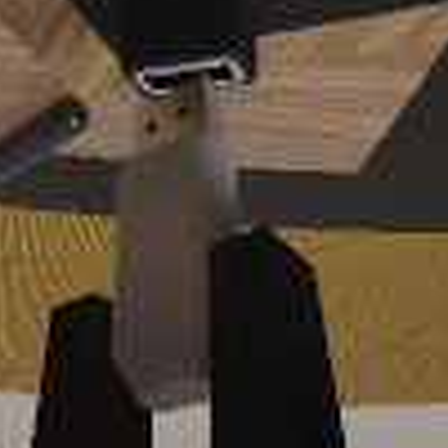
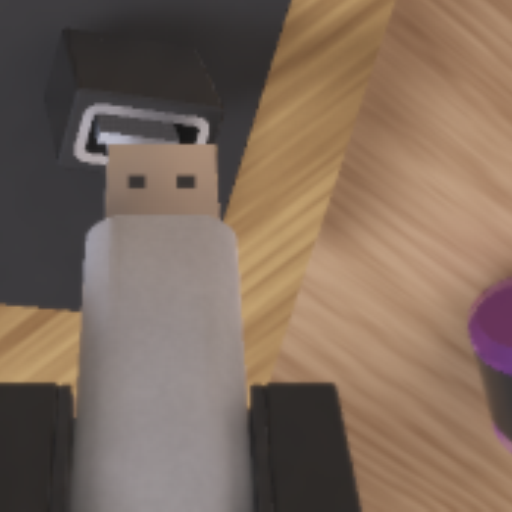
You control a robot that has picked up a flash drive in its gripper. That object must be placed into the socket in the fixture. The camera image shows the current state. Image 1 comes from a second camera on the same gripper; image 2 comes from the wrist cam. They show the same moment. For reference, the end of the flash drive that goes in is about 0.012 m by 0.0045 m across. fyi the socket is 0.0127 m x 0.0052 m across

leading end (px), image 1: (177, 99)
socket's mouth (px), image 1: (188, 76)
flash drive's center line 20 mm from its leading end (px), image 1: (177, 211)
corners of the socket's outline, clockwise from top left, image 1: (140, 74), (226, 61), (237, 78), (153, 90)
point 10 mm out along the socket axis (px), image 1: (187, 141)
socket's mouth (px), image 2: (142, 139)
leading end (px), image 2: (161, 156)
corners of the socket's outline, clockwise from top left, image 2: (94, 112), (200, 126), (189, 165), (83, 152)
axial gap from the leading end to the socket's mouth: 3.3 mm
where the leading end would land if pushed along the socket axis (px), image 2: (155, 141)
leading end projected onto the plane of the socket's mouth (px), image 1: (178, 78)
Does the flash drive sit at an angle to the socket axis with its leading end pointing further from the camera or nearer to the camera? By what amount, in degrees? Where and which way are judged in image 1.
17.3 degrees further
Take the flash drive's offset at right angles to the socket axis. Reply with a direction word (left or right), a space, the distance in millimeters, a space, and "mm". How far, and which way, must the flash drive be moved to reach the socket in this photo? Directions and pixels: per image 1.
right 1.5 mm
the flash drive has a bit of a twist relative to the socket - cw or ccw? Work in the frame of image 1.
ccw
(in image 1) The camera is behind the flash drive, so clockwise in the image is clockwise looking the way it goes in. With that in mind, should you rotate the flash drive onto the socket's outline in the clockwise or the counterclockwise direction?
Rotate it in the clockwise direction.
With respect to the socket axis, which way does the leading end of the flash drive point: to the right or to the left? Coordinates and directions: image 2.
right
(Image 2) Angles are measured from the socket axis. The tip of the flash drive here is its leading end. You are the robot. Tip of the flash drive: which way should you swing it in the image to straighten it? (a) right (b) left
b
